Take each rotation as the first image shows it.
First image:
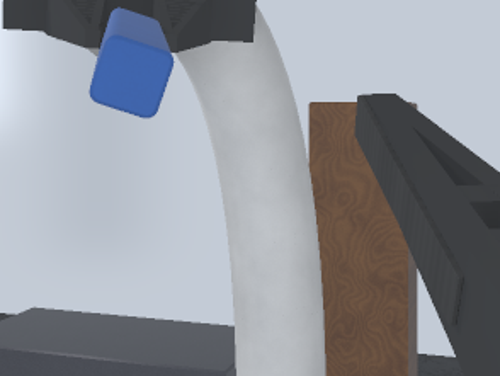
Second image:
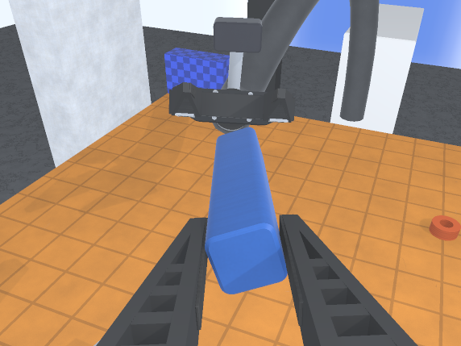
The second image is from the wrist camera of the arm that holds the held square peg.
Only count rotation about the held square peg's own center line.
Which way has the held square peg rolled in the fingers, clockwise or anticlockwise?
clockwise
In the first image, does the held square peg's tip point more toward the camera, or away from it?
toward
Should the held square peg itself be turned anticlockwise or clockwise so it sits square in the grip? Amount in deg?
15° anticlockwise
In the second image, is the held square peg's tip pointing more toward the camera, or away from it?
away
